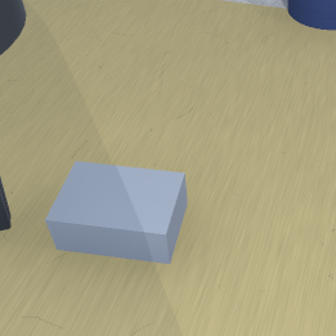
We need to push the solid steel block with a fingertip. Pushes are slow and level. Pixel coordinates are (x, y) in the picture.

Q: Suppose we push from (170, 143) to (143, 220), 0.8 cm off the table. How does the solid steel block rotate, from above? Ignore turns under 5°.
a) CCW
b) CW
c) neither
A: b
